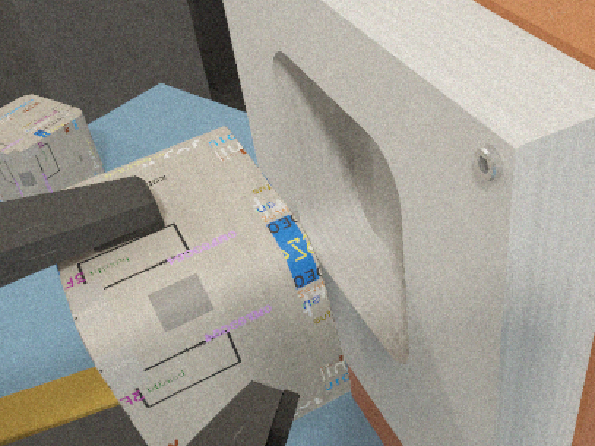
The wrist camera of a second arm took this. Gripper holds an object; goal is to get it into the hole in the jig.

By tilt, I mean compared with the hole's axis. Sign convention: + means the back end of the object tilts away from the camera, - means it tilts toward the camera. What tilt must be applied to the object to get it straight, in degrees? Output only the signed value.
-3
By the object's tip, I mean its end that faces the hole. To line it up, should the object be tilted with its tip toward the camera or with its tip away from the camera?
Tilt it 3° with its tip away from the camera.
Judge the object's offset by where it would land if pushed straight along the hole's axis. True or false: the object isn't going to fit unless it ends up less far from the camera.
True
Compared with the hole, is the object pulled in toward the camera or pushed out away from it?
Pushed out
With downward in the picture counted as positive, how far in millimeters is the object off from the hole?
+7 mm
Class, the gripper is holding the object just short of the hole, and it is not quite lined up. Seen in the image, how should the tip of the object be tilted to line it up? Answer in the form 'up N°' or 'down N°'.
down 3°
